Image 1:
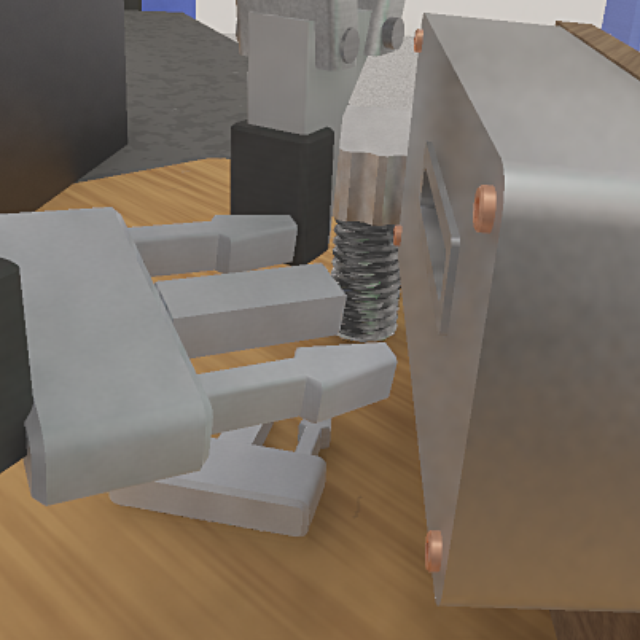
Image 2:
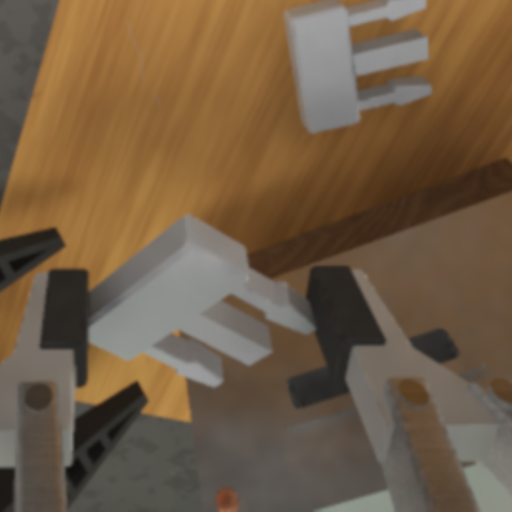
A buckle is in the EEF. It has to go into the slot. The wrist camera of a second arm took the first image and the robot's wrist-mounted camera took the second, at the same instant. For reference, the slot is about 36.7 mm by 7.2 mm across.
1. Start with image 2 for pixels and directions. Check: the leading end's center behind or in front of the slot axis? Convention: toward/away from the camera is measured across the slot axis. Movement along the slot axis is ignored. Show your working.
Image 2: leading end at [260, 346], slot at [369, 368]
Image 1: leading end at [333, 298], slot at [431, 225]
Let g be the gap along the axis, d the offset away from image 2's camera, and s the offset to the right in image 2
s ≈ -18.8 mm
In image 2 it looks 10.4 mm out along the axis: 0.55 g + 0.83 d + 0.09 s = 10.4
In image 1 it looks 11.3 mm out along the axis: 0.99 g + 0.03 d + 0.11 s = 11.3
Solving: g = 13.3 mm, d = 5.7 mm
=> Behind

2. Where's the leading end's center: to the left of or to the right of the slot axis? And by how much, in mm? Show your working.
Leading end at [260, 346], slot at [369, 368]
Gap along the axis ≈ 13.4 mm
Pushed straight in, it lands at [281, 382]
Its miss has a component of 84.6 px to the left
Scale that way ≈ 4.5 px/mm
Offset = 84.6 / 4.5 = 18.8 mm
=> Left, 18.8 mm

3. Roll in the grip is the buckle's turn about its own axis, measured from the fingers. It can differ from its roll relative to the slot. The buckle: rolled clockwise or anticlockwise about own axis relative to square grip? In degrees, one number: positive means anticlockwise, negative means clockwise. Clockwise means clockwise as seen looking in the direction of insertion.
-8

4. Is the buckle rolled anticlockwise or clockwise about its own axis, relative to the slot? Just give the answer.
Clockwise
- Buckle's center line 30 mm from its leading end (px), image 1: [74, 333]
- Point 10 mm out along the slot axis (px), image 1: [361, 220]
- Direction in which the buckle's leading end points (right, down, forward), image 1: [0.86, -0.10, 0.51]
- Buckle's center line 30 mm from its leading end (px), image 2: [153, 289]
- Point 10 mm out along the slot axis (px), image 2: [355, 339]
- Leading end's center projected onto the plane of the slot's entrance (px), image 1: [440, 305]
